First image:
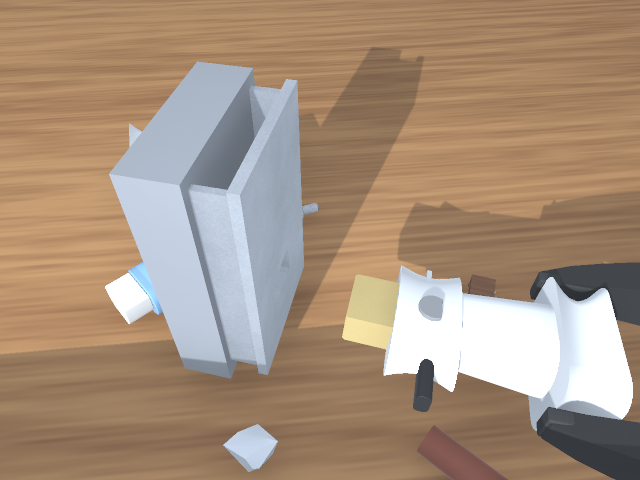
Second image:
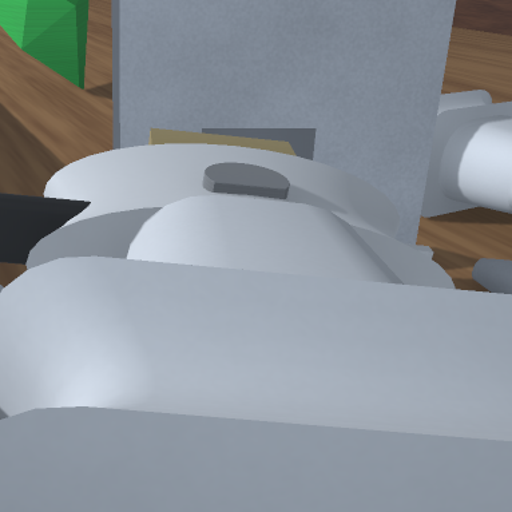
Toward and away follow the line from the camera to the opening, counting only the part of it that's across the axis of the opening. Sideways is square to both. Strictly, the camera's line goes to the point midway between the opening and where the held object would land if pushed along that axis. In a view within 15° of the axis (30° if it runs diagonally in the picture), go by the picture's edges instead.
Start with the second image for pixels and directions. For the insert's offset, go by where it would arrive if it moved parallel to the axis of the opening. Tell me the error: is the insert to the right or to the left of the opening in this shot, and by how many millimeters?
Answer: To the left, 8.5 millimeters
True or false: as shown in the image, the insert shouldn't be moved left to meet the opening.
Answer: True
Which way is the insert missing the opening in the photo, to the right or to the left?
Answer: It's missing it to the left.
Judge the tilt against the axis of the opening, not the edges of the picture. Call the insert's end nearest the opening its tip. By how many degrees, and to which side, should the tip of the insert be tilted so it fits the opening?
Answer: 2° to the left
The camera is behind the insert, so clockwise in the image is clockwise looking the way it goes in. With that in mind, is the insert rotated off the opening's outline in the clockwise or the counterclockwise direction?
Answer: It's rotated off in the clockwise direction.
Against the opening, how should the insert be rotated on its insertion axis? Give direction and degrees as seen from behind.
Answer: Anticlockwise 6°
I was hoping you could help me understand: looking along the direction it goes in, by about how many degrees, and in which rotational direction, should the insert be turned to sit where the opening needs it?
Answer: 6° counterclockwise
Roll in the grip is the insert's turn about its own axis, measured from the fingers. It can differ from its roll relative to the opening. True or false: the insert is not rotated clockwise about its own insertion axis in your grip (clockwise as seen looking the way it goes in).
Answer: False
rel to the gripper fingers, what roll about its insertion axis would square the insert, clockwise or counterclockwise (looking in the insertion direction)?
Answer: counterclockwise
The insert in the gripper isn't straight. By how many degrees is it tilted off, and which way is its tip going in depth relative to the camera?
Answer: 3°, tip toward the camera
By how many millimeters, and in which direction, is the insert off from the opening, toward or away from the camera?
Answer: 12.2 mm toward the camera
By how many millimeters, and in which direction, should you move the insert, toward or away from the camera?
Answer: 12.2 mm away from the camera
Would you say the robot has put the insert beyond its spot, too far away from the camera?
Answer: No
